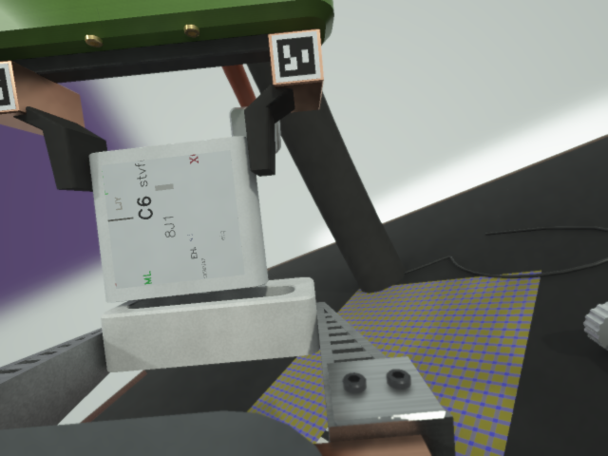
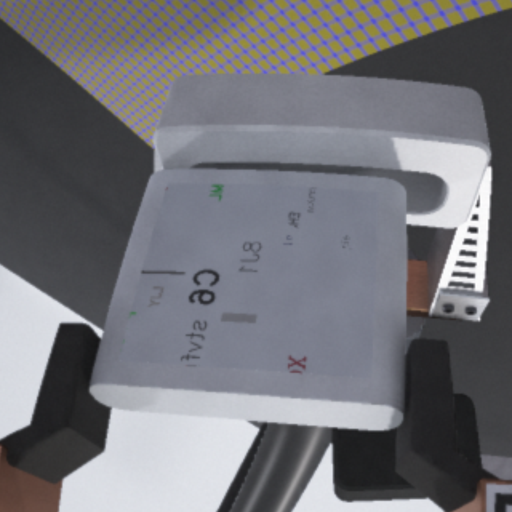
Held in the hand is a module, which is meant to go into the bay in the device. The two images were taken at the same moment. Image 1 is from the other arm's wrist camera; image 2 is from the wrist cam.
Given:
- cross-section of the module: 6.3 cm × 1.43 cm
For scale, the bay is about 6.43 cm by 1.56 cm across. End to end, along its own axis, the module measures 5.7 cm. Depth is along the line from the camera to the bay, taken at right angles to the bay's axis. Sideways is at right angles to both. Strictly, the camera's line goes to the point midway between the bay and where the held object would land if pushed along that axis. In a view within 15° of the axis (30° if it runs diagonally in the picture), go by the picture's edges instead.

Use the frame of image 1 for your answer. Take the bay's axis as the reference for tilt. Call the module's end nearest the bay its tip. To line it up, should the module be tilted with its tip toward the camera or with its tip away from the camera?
Tilt it 2° with its tip away from the camera.

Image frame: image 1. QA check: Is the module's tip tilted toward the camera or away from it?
The tip is tilted 2° toward the camera.

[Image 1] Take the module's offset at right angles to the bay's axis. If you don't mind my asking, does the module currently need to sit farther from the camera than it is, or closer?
closer

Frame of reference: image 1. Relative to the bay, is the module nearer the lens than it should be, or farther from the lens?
Farther

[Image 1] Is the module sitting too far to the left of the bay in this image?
Yes

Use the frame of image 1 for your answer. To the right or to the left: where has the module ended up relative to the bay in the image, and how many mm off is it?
To the left, 8.6 mm
